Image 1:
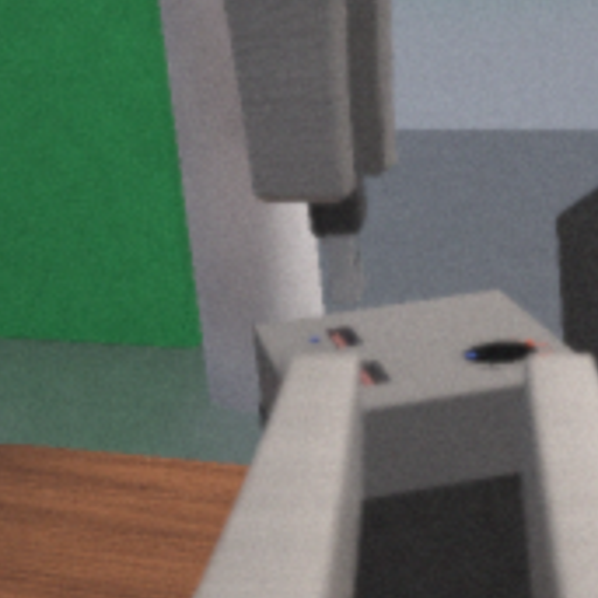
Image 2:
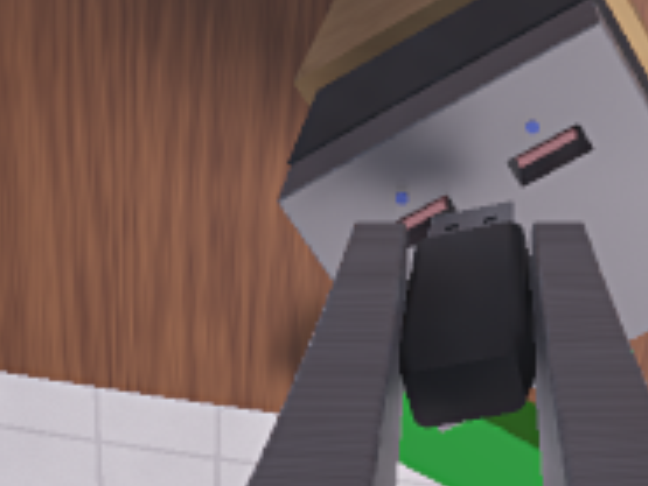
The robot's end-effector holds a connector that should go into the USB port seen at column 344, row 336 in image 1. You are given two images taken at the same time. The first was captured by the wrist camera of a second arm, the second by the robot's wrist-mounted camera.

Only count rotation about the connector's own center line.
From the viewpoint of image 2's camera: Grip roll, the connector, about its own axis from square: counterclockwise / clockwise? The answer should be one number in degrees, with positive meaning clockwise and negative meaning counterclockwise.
-13.1
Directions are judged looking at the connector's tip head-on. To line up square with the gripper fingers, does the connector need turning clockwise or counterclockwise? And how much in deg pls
13.1 degrees counterclockwise
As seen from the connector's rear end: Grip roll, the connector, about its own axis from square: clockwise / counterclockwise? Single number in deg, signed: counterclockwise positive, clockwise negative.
13.1
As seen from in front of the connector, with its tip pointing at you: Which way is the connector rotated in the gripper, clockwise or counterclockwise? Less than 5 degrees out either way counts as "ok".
clockwise
